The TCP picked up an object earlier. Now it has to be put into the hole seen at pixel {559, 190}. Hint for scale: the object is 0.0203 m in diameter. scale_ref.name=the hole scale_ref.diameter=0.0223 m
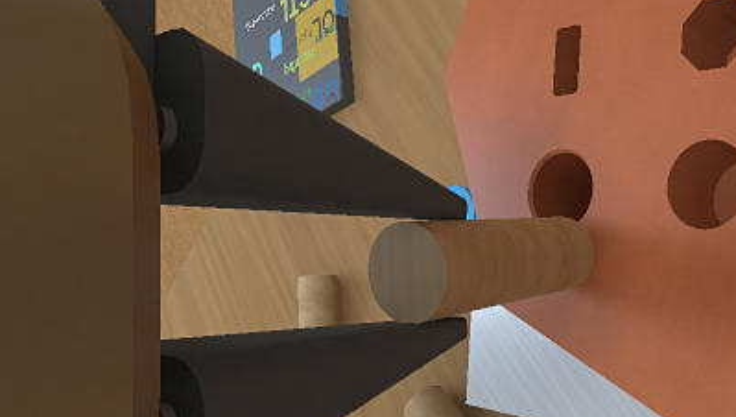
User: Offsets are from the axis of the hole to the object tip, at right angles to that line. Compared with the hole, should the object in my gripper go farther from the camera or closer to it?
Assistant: It should go farther from the camera.
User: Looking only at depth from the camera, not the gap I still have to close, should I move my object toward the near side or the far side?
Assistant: Toward the far side.
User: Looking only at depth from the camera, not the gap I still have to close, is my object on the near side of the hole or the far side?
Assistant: It's on the near side.
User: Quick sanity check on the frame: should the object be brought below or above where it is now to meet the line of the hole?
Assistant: Above
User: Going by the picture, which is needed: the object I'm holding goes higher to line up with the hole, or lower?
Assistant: higher
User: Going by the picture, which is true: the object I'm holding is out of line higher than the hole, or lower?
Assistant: lower
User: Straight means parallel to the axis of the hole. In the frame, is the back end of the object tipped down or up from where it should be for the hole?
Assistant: down
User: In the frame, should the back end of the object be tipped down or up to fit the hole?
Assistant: up
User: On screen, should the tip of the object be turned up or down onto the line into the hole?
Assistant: down
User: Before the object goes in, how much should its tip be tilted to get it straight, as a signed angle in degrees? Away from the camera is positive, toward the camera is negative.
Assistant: -10°
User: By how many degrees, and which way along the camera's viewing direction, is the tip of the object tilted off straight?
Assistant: 10° away from the camera
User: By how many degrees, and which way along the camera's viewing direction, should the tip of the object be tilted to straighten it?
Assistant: 10° toward the camera
